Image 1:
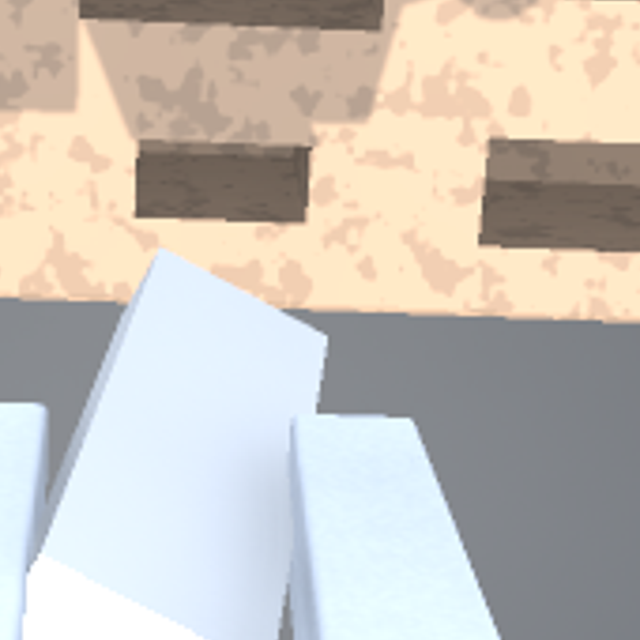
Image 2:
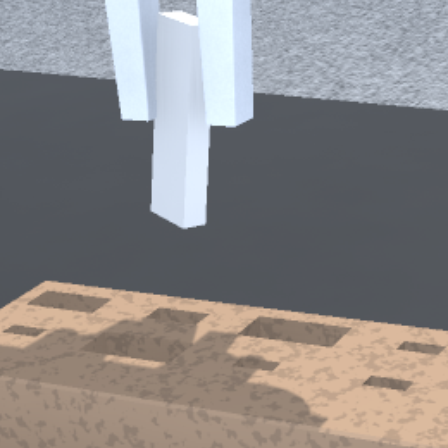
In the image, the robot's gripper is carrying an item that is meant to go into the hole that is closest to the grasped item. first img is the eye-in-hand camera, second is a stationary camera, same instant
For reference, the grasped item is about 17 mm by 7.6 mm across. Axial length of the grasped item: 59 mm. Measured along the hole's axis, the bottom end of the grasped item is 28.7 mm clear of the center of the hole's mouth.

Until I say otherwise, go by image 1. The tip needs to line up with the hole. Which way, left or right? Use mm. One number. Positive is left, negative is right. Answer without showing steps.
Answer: -1.0
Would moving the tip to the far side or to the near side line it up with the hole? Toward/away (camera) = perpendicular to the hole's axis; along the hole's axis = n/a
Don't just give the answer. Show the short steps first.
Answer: Image 1: tip at (224, 326), hole at (222, 182)
Image 2: tip at (177, 217), hole at (177, 315)
Let g be the gap along the axis, d the offset away from image 1's camera, and s the offset to the right in image 1
s ≈ -1.0 mm
In image 1 it looks 12.8 mm out along the axis: 0.26 g + 0.97 d + 0.01 s = 12.8
In image 2 it looks 28.3 mm out along the axis: 0.92 g + 0.35 d + 0.17 s = 28.3
Solving: g = 28.9 mm, d = 5.5 mm
=> near side
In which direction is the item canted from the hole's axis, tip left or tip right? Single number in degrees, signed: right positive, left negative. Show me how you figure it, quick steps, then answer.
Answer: Tip at (224, 326)
50 mm back along its center line: (149, 590)
If it were straight, that would be at (243, 560)
The difference has a component of 95.9 px left
At about 14.47 px/mm, that's 95.9 / 14.47 = 6.6 mm
Its tail end leans asin(6.6 / 50) = 8° that way, so its tip points right
=> 8
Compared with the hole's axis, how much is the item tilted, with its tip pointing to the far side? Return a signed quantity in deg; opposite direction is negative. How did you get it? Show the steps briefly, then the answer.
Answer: If it were straight, the item would be seen about 19° from end-on
It's seen about 22° from end-on
Its tail end leans 22 - 19 = 3° to the far side, so its tip points to the near side
=> -3
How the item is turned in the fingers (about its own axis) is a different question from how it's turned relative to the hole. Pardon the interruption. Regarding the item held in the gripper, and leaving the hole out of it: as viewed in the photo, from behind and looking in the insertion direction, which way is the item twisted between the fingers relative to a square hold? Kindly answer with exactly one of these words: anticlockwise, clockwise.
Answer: clockwise
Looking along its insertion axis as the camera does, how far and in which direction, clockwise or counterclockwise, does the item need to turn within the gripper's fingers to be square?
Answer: It needs to turn 25° counterclockwise in the fingers.
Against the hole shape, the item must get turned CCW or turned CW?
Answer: CCW
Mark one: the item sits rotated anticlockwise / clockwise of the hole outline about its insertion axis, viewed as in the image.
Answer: clockwise
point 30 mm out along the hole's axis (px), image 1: (230, 271)
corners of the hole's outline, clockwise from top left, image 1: (137, 139), (311, 146), (306, 224), (134, 217)
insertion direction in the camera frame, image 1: [-0.01, -0.39, 0.92]
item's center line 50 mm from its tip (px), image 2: (184, 50)
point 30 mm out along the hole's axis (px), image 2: (166, 219)
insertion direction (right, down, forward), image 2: [0.08, 0.96, 0.28]
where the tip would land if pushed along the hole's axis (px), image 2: (187, 308)
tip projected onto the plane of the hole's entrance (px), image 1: (217, 235)
